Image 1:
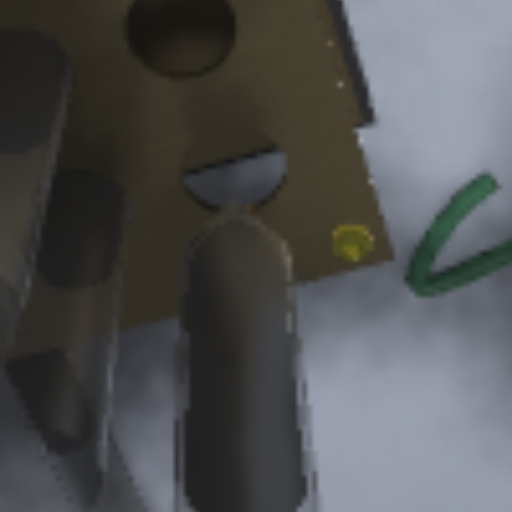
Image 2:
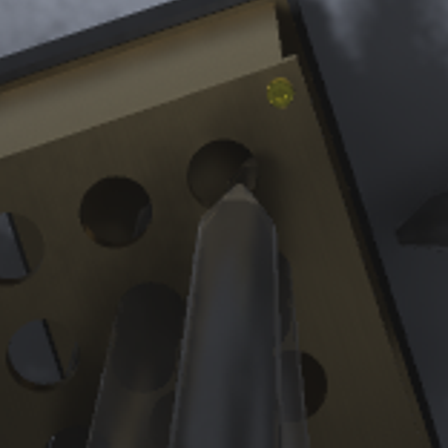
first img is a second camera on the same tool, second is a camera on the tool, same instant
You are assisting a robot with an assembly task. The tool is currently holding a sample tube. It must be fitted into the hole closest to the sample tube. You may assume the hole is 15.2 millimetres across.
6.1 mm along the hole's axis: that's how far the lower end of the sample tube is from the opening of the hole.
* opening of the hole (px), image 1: (232, 170)
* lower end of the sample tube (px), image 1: (234, 214)
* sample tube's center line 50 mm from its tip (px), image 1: (244, 474)
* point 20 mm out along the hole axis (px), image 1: (235, 252)
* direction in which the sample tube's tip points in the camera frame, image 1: [0.00, -0.41, 0.91]
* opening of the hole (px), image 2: (223, 175)
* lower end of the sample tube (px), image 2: (239, 193)
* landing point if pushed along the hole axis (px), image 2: (239, 174)
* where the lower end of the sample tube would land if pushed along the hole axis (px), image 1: (233, 190)

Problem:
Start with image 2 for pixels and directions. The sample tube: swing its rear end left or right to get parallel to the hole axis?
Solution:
right

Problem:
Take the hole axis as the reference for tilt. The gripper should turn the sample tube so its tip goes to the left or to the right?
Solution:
So the tip goes to the left.

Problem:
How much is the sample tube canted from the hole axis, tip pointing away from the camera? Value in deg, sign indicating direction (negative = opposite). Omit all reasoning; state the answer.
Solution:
-0.1

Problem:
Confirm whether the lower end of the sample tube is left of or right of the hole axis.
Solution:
right
